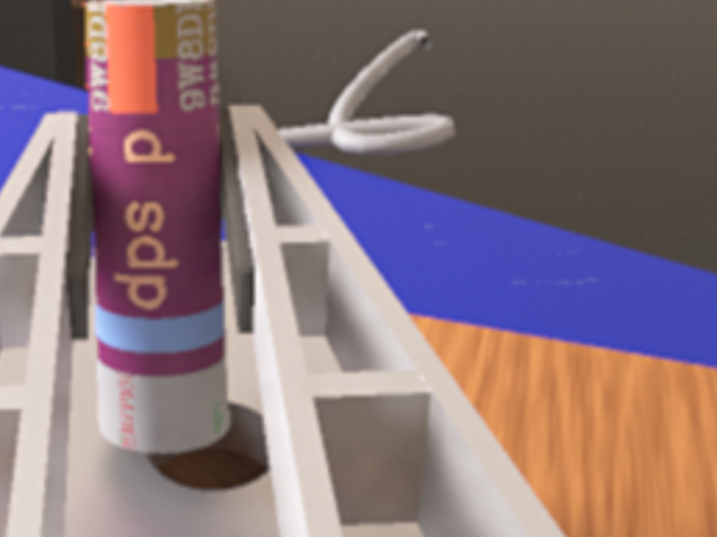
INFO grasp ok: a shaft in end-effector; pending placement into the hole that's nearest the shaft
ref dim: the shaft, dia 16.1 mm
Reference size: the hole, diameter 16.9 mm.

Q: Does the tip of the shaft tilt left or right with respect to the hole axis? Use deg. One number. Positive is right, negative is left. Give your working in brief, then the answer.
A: Tip at (164, 423)
50 mm back along its center line: (150, 19)
If it were straight, that would be at (149, 37)
The difference has a component of 0.1 px left
At about 8.41 px/mm, that's 0.1 / 8.41 = 0.0 mm
Its upper end leans asin(0.0 / 50) = 0° that way
Answer: 0
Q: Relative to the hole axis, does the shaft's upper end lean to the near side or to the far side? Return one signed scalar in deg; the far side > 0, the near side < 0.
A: +13
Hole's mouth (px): (212, 442)
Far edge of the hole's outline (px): (209, 399)
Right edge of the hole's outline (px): (280, 441)
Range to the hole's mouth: 14.9 cm
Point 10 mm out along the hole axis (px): (210, 371)
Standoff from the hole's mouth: 3.0 mm
